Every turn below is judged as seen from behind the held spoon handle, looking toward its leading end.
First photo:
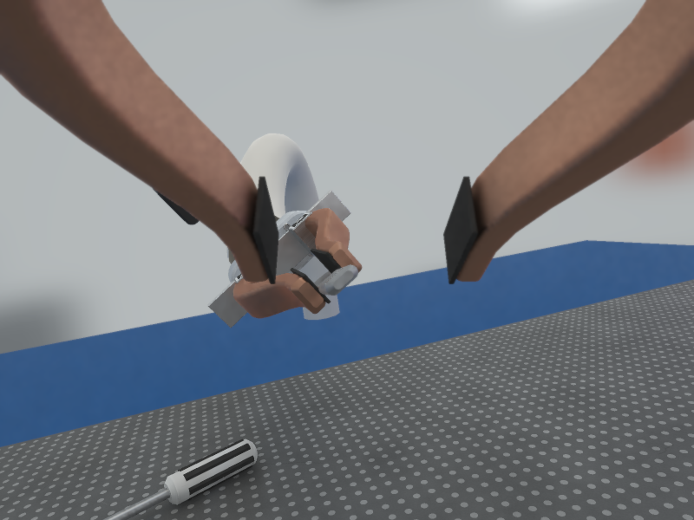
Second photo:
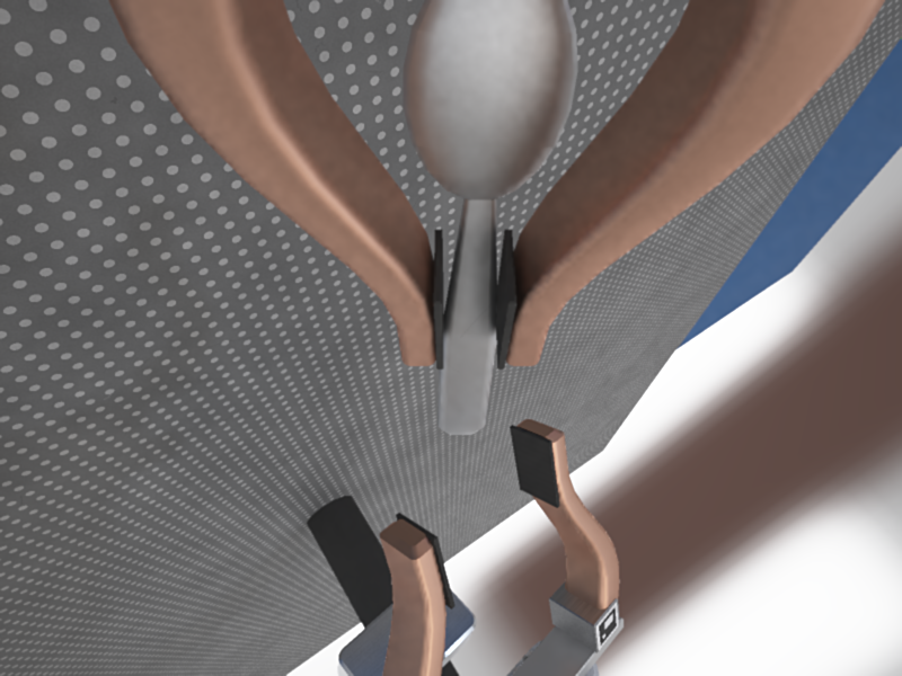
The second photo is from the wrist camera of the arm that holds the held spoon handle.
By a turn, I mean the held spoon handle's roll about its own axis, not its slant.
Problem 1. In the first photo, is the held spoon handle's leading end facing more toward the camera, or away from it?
Toward
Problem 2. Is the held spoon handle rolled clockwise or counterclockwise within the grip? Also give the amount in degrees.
Counterclockwise, 2.6°
